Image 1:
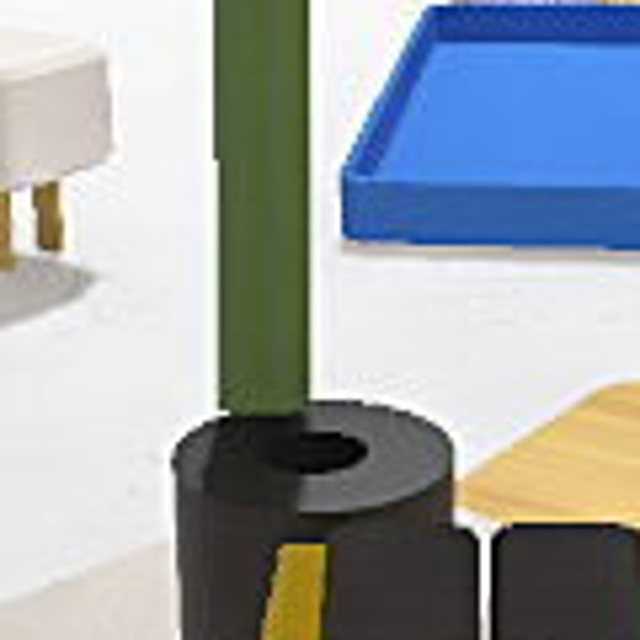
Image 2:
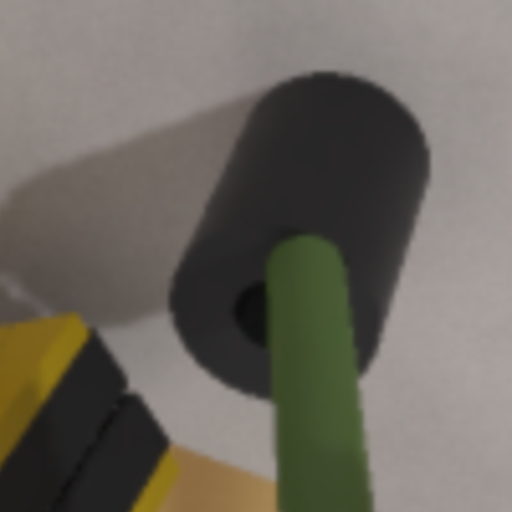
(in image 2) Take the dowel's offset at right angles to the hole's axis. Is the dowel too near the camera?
Yes
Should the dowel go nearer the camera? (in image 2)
No
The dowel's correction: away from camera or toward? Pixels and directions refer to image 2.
Away from the camera.
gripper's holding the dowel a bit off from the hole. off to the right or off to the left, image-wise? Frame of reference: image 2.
to the right
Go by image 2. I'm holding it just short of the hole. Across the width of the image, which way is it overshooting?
To the right.
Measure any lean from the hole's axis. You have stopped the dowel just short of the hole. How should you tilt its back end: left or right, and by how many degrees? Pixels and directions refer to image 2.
Left, 11°
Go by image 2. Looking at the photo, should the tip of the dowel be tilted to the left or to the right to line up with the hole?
To the right.
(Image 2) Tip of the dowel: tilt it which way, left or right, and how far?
11° to the right
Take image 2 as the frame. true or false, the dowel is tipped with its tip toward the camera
false
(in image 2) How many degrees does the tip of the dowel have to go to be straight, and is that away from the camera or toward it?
11°, toward the camera
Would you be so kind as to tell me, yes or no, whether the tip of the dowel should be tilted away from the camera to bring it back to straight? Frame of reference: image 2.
No
